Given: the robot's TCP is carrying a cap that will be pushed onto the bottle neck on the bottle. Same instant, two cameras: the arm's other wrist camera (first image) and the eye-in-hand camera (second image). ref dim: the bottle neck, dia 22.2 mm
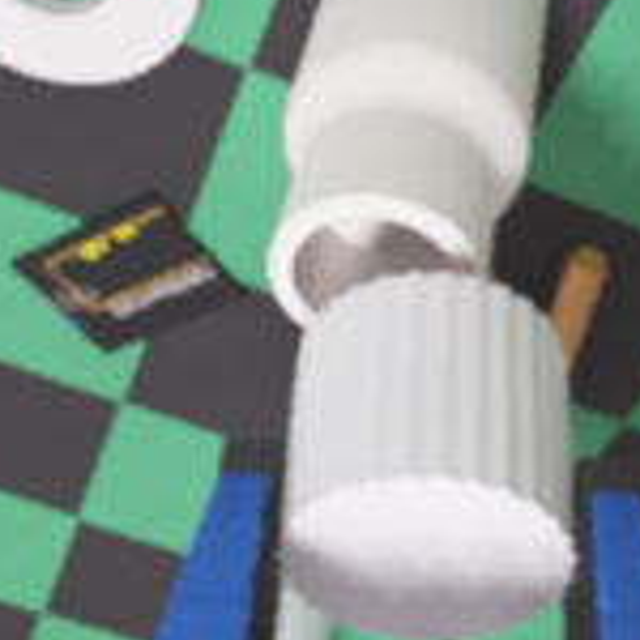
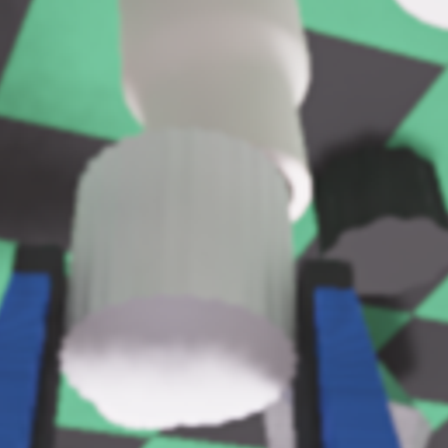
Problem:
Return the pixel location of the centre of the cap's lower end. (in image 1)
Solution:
x=432, y=365
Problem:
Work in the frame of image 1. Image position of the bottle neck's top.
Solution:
x=376, y=282
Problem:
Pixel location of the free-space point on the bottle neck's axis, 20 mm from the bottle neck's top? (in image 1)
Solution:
x=344, y=430
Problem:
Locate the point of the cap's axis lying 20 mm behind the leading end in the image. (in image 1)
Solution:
x=426, y=527
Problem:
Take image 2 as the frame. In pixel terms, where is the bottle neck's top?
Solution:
x=229, y=199
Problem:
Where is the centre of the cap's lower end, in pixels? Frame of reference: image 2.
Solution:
x=184, y=200
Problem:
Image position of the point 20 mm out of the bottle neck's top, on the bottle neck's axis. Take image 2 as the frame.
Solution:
x=243, y=326
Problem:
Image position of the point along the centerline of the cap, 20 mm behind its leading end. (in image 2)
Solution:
x=179, y=332
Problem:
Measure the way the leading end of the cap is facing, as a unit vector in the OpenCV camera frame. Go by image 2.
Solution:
[0.03, -0.74, 0.67]
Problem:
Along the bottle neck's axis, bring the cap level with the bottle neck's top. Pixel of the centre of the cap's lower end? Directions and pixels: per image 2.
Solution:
x=181, y=171
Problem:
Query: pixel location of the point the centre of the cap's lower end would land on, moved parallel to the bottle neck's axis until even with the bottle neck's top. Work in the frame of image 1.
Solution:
x=438, y=332
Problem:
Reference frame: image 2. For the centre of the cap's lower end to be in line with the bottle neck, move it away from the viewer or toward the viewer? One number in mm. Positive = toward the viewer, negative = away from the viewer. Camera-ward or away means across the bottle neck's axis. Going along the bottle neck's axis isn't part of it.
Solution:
-6.9
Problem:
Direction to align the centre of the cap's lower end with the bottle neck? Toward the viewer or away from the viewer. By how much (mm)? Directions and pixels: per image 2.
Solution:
away, 6.9 mm
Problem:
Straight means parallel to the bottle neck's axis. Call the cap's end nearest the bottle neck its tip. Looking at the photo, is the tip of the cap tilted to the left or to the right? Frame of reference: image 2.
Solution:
To the right.
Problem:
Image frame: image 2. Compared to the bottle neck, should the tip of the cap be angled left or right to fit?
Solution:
Left.
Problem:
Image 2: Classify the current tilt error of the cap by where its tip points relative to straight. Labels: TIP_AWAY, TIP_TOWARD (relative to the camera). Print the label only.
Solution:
TIP_AWAY
